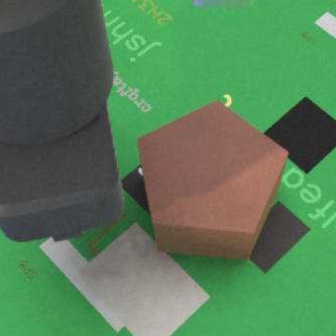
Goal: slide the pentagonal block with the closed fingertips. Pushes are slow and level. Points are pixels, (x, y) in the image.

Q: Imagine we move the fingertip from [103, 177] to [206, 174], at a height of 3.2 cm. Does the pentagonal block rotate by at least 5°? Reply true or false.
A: false
